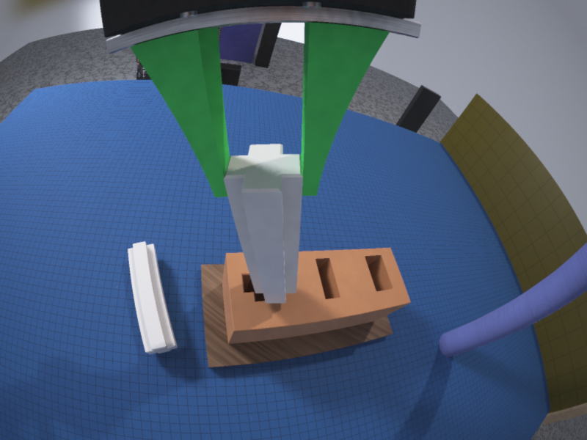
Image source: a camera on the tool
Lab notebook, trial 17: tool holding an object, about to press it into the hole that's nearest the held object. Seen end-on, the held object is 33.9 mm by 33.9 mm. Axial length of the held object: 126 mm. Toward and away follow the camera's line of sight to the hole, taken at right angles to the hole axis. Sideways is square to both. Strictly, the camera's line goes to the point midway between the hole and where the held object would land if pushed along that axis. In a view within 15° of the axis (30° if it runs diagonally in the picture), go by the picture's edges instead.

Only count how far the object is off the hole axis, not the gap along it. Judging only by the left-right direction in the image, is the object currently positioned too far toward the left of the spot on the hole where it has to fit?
No

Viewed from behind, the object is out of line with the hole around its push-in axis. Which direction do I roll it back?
Counterclockwise

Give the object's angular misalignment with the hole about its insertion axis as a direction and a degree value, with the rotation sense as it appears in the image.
clockwise 11 deg

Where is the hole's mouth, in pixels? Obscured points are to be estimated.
(262, 282)

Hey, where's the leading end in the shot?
(276, 285)

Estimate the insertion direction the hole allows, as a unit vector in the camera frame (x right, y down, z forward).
[-0.30, 0.55, 0.78]

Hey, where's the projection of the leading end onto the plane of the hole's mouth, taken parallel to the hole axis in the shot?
(272, 290)
